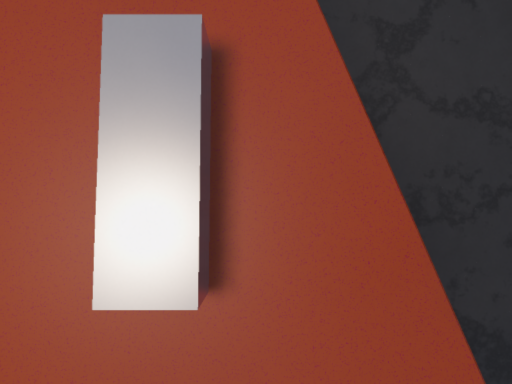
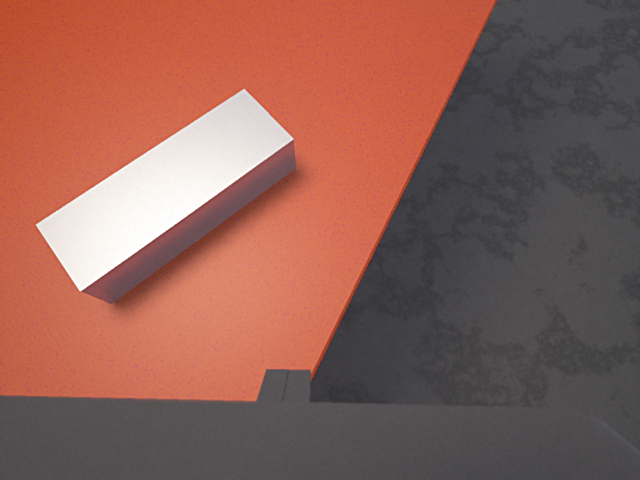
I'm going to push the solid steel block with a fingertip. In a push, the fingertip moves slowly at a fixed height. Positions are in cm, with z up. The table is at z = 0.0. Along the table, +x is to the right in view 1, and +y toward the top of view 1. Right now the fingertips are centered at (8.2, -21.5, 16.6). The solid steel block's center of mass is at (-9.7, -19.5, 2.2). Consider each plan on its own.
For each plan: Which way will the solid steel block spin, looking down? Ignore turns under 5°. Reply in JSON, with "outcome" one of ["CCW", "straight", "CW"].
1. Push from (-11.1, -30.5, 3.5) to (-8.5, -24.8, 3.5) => {"outcome": "CCW"}
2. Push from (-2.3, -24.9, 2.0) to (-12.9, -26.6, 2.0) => {"outcome": "CW"}
